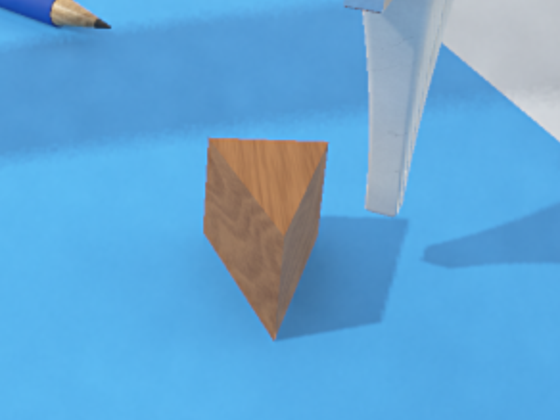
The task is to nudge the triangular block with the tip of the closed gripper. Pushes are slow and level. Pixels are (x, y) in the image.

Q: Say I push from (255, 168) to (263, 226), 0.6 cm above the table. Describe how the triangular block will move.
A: It slides along with almost no turn.

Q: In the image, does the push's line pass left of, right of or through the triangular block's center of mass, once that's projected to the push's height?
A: Through it

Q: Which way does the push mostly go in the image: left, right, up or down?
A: down
